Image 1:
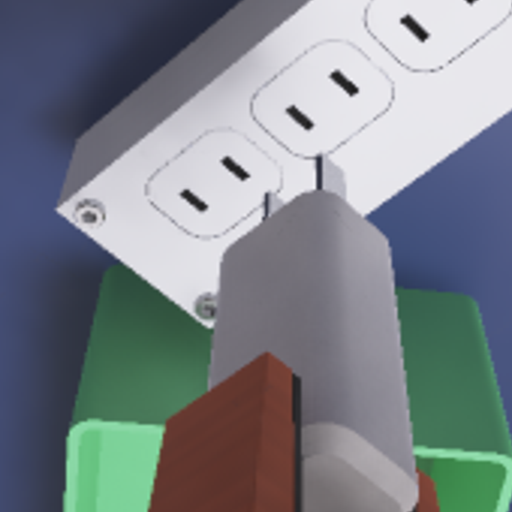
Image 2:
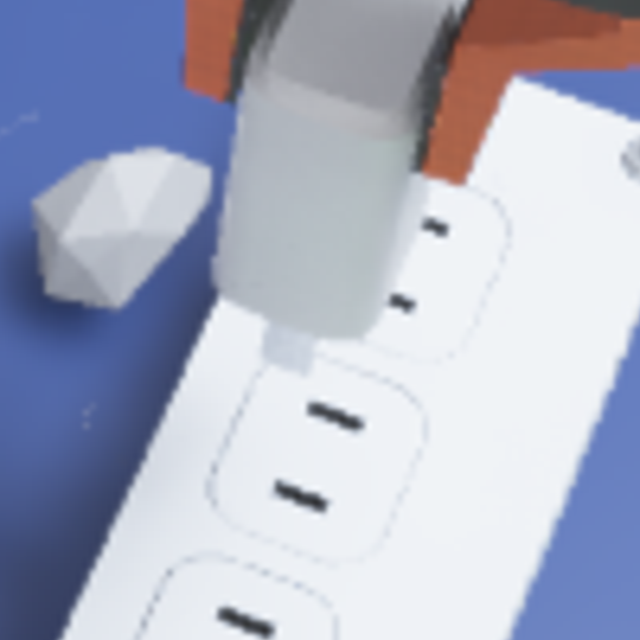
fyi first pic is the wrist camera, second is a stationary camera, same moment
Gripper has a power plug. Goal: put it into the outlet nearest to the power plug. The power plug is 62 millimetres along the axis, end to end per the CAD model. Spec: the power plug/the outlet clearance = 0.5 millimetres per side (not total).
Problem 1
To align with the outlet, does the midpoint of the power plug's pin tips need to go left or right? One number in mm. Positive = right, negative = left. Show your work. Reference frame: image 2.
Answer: Tip at [303, 324], outlet at [318, 456]
Gap along the axis ≈ 29.2 mm
Pushed straight in, it lands at [274, 450]
Its miss has a component of 44.3 px left
Scale that way ≈ 8.15 px/mm
Offset = 44.3 / 8.15 = 5.4 mm
So: 5.4

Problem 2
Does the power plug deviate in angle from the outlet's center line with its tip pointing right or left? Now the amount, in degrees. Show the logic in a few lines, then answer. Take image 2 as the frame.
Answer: Tip at [303, 324]
50 mm back along its center line: [350, 85]
If it were straight, that would be at [360, 82]
The difference has a component of 9.3 px left
At about 9.17 px/mm, that's 9.3 / 9.17 = 1.0 mm
Its tail end leans asin(1.0 / 50) = 1° that way, so its tip points right
So: 1 degree right

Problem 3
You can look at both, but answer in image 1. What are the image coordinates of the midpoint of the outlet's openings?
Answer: [322, 100]

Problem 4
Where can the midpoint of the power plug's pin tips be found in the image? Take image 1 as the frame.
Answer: [304, 182]

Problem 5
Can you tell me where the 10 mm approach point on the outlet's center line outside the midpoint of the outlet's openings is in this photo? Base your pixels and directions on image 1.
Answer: [324, 130]

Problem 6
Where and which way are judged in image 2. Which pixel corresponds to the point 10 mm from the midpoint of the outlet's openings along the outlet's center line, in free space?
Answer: [328, 414]

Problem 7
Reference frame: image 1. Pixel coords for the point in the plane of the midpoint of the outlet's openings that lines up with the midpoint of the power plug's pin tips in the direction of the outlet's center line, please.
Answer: [300, 89]

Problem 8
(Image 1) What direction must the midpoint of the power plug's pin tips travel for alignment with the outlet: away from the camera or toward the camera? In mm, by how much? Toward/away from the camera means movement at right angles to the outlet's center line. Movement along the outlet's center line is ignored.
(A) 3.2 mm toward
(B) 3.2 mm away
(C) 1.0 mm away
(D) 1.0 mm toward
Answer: B
